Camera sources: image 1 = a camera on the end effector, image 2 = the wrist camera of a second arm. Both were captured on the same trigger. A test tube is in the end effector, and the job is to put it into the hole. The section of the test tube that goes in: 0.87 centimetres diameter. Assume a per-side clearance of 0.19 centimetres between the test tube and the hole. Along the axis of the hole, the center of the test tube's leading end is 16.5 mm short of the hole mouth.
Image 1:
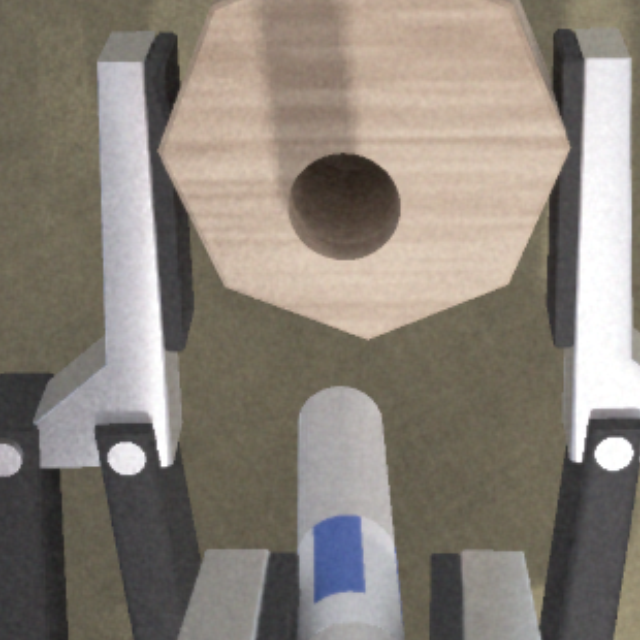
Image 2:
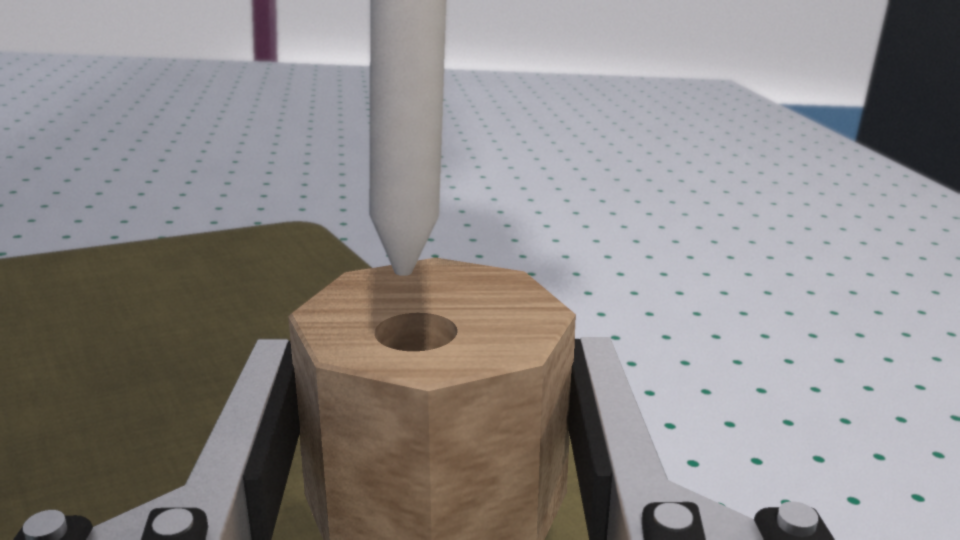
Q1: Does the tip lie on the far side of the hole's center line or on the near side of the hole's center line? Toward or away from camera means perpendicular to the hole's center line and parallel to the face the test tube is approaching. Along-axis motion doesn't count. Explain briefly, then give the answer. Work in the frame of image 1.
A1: Image 1: tip at [338, 395], hole at [344, 207]
Image 2: tip at [403, 272], hole at [416, 331]
Let g be the gap along the axis, d the offset away from image 1's camera, and s the offset to the right in image 1
s ≈ 0.8 mm
In image 1 it looks 19.8 mm out along the axis: 0.33 g + 0.95 d - 0.01 s = 19.8
In image 2 it looks 7.5 mm out along the axis: 0.89 g - 0.46 d - 0.07 s = 7.5
Solving: g = 16.3 mm, d = 15.2 mm
=> far side
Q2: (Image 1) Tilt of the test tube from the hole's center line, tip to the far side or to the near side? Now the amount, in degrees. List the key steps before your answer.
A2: Tip at [338, 395]
30 mm back along its center line: [344, 524]
If it were straight, that would be at [329, 533]
The difference has a component of 9.8 px to the near side
At about 9.67 px/mm, that's 9.8 / 9.67 = 1.0 mm
Its back end leans asin(1.0 / 30) = 2° that way, so its tip points to the far side
=> far side, 2 degrees
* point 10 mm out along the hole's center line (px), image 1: [342, 238]
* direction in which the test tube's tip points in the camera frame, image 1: [-0.07, -0.38, 0.92]
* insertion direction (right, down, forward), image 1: [-0.02, -0.41, 0.91]
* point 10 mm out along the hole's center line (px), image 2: [414, 270]
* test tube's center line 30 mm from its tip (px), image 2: [407, 30]
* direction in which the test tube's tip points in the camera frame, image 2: [-0.05, 0.93, 0.37]
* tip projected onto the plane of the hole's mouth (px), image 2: [406, 384]
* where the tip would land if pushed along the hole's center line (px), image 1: [342, 335]
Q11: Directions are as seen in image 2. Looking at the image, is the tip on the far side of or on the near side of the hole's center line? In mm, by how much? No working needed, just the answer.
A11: near side, 15.2 mm
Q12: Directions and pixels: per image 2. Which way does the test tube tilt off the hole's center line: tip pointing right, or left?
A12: left
